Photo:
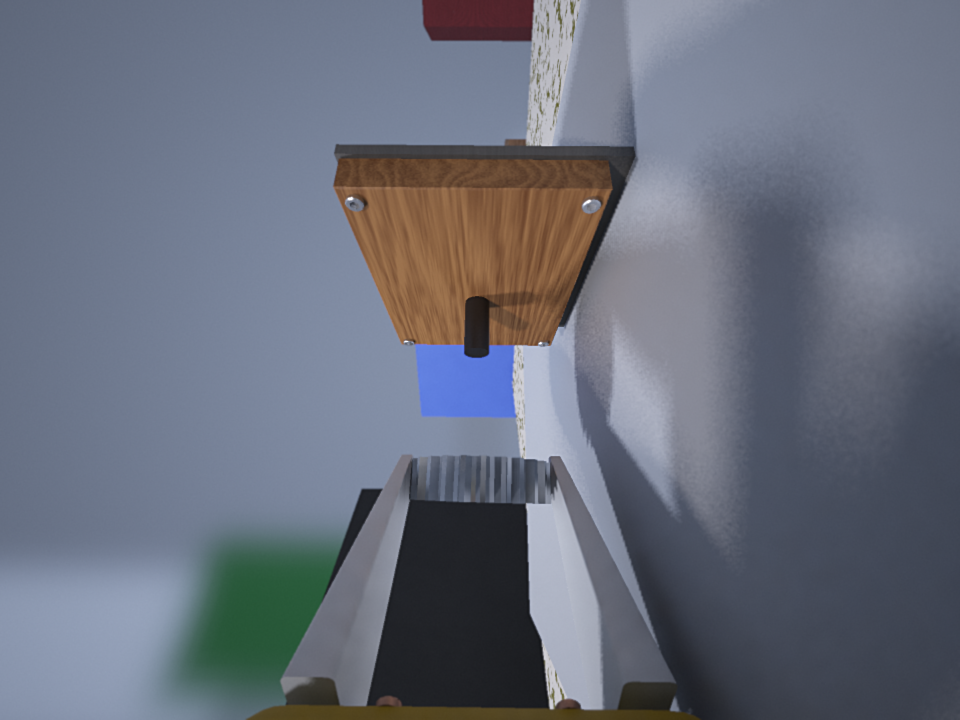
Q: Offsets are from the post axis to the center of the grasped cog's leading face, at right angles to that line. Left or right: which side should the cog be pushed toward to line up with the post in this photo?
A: left

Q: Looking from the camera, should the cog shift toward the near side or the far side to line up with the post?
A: Near side

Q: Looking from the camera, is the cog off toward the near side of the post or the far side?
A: Far side

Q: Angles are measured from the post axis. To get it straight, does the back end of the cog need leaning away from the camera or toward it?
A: Toward the camera

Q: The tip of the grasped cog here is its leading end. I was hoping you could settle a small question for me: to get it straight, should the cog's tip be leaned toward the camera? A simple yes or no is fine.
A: No
